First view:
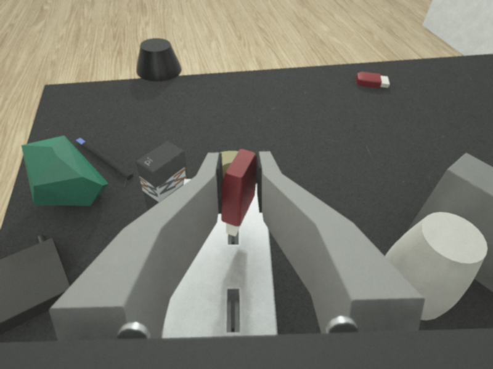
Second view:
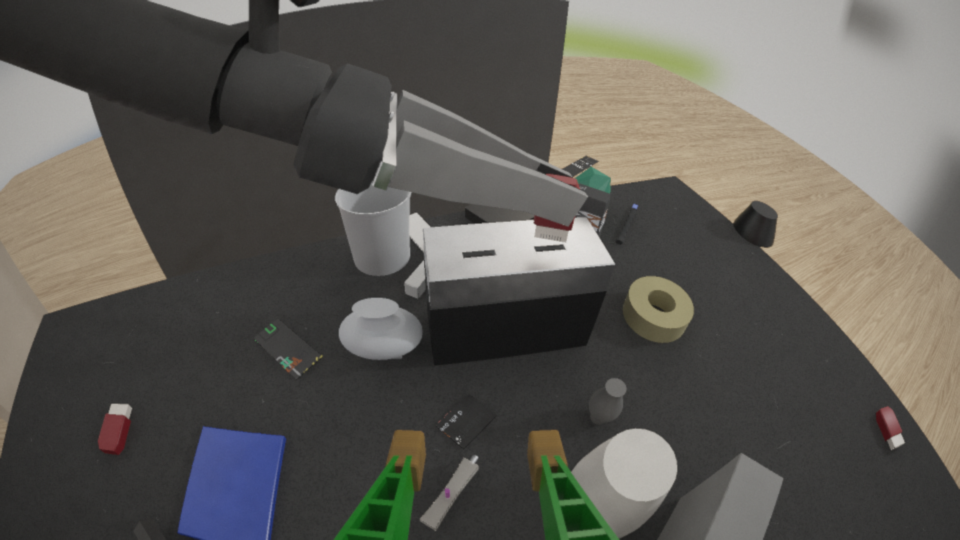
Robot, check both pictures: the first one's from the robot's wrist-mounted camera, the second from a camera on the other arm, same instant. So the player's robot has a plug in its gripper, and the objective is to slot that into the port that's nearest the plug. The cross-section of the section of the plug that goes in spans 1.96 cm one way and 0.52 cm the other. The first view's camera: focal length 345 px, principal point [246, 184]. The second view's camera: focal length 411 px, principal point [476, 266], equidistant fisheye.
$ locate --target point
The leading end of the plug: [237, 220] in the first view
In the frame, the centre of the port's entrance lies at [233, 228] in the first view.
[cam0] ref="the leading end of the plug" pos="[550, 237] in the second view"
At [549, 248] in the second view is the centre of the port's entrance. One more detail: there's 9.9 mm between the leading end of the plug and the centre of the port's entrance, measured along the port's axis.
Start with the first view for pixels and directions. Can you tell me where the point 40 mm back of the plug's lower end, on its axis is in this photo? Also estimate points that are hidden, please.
[240, 163]

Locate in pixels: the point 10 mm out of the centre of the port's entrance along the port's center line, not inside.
[233, 217]

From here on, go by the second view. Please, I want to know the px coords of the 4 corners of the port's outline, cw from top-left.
[533, 246], [563, 244], [566, 249], [535, 252]

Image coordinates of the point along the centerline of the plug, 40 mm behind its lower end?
[560, 180]

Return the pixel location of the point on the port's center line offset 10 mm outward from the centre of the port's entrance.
[552, 235]

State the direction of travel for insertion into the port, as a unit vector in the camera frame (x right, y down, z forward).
[-0.04, 0.74, 0.67]

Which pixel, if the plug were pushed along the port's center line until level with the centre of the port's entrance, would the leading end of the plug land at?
[548, 250]

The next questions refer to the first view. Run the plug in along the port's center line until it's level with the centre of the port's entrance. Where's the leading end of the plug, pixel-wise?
[237, 231]

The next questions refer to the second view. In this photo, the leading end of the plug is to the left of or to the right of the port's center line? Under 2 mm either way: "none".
none

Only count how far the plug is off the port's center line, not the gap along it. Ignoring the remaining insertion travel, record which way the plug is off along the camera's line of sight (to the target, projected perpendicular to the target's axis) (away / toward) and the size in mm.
Toward, 3 mm

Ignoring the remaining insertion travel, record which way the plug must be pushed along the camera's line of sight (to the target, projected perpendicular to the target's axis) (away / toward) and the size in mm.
Away, 3 mm

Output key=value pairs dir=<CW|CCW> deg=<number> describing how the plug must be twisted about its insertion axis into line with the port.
dir=CCW deg=22

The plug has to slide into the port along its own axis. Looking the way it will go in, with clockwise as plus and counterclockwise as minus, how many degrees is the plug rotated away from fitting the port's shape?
+22°

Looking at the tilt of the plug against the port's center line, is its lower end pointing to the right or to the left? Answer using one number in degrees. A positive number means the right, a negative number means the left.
0

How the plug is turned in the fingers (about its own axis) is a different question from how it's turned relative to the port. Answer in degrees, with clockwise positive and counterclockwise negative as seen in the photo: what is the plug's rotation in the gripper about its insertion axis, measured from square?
+22°

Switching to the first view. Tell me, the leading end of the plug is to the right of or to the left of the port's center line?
right

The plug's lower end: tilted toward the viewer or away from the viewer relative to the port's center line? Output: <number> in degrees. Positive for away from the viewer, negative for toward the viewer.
0
